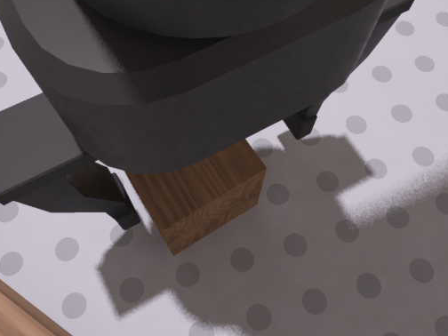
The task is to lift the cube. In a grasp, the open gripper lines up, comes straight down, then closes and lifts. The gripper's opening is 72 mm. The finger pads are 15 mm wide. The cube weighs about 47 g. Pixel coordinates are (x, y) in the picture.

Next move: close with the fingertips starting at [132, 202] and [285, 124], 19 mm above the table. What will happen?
It's held firmly, and lifts cleanly.
